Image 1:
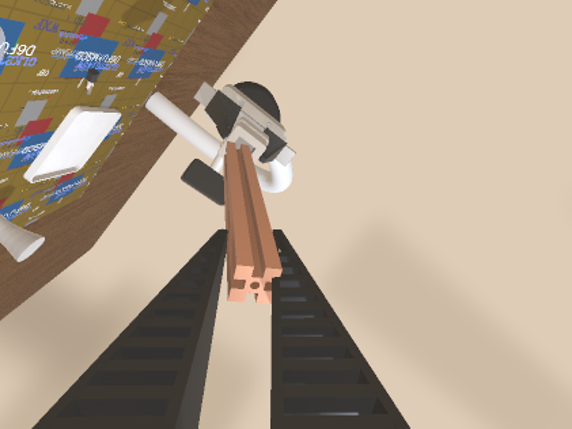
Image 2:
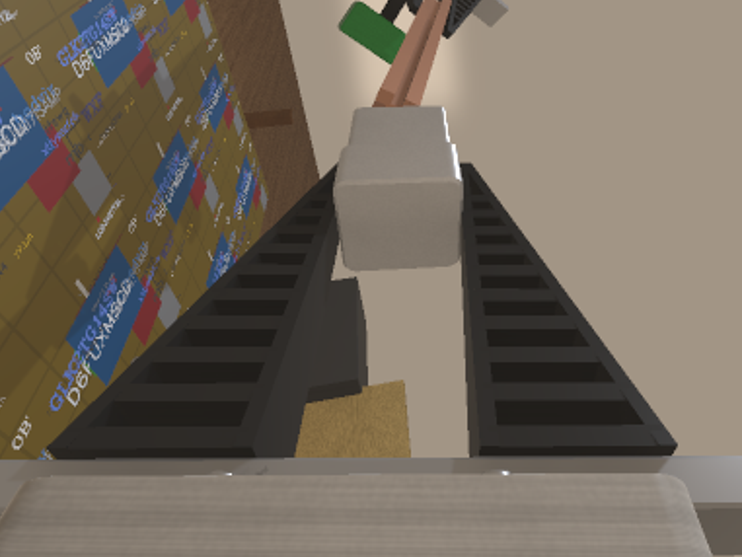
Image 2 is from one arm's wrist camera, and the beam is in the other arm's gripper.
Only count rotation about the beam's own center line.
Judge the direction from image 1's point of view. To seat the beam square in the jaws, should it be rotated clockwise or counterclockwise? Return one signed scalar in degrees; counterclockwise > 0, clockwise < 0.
13
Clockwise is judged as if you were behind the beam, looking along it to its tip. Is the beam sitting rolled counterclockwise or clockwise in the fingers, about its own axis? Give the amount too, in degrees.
Clockwise, 13°
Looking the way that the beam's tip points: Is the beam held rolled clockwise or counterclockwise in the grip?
Clockwise
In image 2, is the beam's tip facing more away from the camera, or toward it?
Toward
